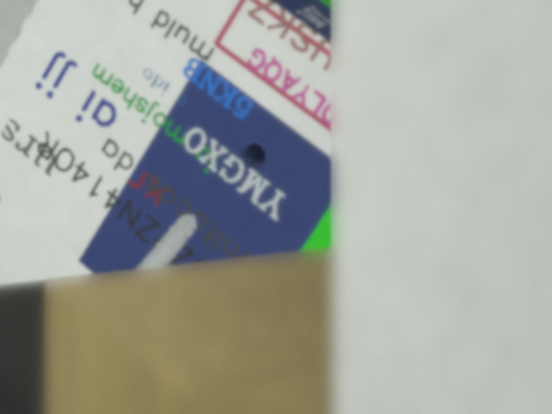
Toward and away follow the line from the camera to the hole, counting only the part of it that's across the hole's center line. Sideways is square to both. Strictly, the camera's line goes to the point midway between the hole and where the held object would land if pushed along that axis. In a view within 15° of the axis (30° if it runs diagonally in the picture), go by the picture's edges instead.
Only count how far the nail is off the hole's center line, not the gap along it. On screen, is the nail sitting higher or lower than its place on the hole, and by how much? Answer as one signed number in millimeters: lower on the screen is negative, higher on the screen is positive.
-2 mm

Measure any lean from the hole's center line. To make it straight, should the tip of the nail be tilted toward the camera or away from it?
The tip should be tilted 8° toward the camera.

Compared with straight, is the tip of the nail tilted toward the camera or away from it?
The tip is tilted 8° away from the camera.

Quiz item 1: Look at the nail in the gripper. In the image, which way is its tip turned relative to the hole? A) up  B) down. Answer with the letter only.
A

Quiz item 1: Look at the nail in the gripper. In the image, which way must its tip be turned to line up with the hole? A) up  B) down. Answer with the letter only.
B
